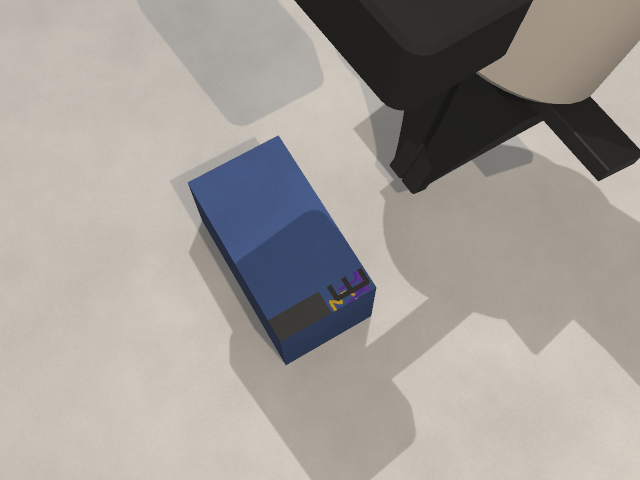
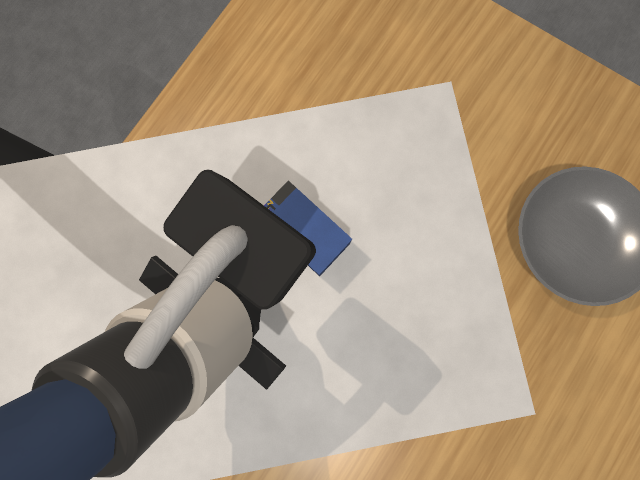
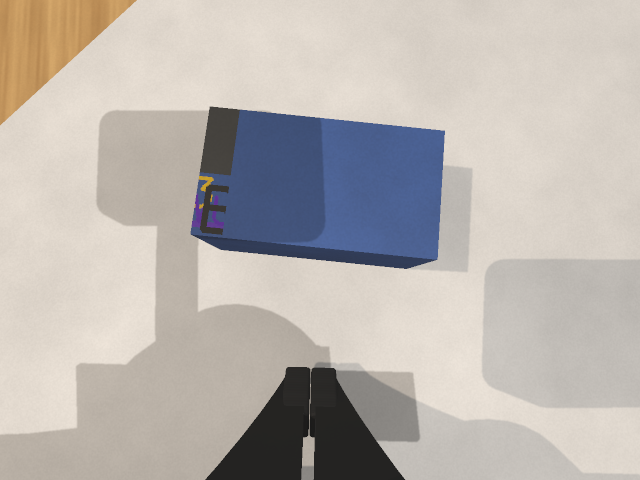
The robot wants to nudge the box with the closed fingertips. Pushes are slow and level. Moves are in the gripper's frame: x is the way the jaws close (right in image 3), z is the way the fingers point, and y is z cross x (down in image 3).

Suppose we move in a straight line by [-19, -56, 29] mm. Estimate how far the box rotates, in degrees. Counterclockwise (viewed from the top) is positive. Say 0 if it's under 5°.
-30
